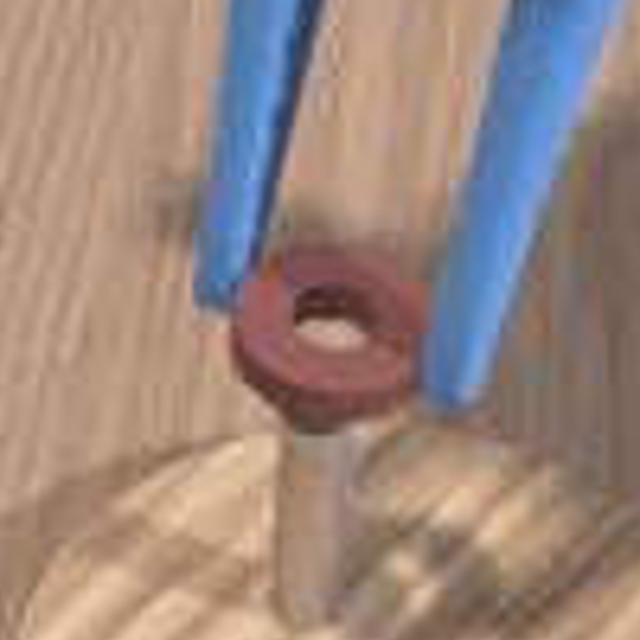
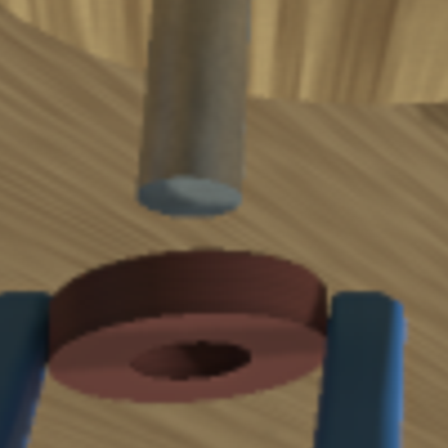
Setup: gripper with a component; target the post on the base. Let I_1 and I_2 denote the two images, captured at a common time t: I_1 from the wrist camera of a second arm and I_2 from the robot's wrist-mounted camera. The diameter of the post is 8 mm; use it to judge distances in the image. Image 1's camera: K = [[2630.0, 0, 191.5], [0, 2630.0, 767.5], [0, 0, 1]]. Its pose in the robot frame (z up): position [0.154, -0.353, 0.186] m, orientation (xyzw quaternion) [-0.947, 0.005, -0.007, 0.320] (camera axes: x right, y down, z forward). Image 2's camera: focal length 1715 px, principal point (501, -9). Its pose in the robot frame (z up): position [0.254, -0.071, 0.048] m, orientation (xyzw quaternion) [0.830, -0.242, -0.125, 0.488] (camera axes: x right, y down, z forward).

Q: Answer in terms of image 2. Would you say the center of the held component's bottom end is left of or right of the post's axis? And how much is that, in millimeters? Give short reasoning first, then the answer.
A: Leading end at (189, 298), post at (189, 198)
Gap along the axis ≈ 8.1 mm
Pushed straight on, it lands at (196, 196)
Its miss has a component of 7.0 px right
Scale that way ≈ 13.3 px/mm
Offset = 7.0 / 13.3 = 0.5 mm
Answer: Right, 0.5 mm
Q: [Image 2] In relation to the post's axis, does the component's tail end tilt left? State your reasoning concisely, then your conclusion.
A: Leading end at (189, 298)
10 mm back along its center line: (193, 433)
If it were straight, that would be at (181, 433)
The difference has a component of 12.1 px right
At about 14.29 px/mm, that's 12.1 / 14.29 = 0.8 mm
Its tail end leans asin(0.8 / 10) = 5° that way, so its leading end points left
Answer: No
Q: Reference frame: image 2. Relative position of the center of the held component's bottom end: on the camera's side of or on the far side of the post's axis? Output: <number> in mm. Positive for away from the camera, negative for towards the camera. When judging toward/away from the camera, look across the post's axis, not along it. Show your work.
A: Image 2: leading end at (189, 298), post at (189, 198)
Image 1: leading end at (329, 350), post at (318, 408)
Let g be the gap along the axis, d the offset away from image 2's camera, and s the offset to the right in image 2
s ≈ 0.5 mm
In image 2 it looks 7.4 mm out along the axis: 0.92 g + 0.38 d = 7.4
In image 1 it looks 5.8 mm out along the axis: 0.71 g - 0.57 d - 0.42 s = 5.8
Solving: g = 8.2 mm, d = -0.3 mm
Answer: -0.3
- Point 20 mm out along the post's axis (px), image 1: (328, 258)
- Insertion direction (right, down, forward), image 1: [-0.01, 0.61, 0.80]
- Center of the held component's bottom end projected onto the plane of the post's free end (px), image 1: (325, 409)
